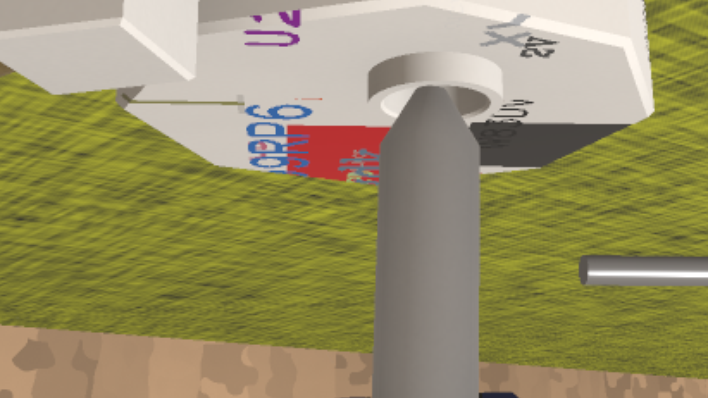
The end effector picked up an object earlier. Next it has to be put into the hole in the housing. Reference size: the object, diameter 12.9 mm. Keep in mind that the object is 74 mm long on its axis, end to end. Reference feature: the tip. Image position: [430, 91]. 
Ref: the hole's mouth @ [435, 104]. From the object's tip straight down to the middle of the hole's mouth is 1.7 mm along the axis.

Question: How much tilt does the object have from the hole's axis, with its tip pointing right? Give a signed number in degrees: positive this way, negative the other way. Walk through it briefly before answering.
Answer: Tip at [430, 91]
30 mm back along its center line: [426, 319]
If it were straight, that would be at [436, 318]
The difference has a component of 9.9 px left
At about 8.11 px/mm, that's 9.9 / 8.11 = 1.2 mm
Its back end leans asin(1.2 / 30) = 2° that way, so its tip points right
So: 2
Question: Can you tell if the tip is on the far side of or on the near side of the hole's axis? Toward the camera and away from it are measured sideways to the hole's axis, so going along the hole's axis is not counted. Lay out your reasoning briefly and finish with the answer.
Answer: Tip at [430, 91], hole at [435, 104]
Gap along the axis ≈ 1.7 mm
Pushed straight in, it lands at [430, 79]
Its miss has a component of 25.7 px to the near side
Scale that way ≈ 2.55 px/mm
Offset = 25.7 / 2.55 = 10.1 mm
So: Near side
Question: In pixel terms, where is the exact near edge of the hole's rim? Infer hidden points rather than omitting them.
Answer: [435, 86]
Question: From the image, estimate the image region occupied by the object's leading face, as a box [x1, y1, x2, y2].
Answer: [415, 85, 446, 96]
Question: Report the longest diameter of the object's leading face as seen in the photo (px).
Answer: 31 px
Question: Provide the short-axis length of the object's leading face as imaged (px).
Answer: 11 px
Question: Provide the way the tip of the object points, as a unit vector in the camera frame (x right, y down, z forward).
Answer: [0.00, -0.95, 0.32]
